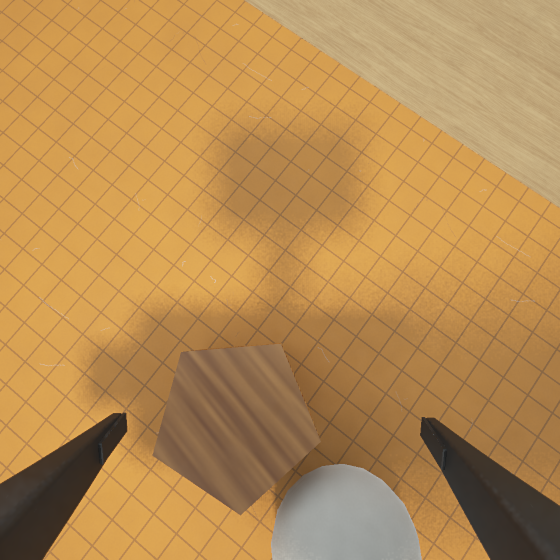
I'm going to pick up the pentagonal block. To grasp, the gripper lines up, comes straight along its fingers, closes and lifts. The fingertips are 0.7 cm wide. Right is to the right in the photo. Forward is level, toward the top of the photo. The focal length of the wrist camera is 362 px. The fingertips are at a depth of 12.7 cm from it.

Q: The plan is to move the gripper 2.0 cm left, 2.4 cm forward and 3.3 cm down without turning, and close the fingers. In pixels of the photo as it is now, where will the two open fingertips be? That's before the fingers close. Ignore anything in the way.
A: (118, 349) and (345, 352)

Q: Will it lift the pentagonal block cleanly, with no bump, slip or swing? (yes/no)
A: yes
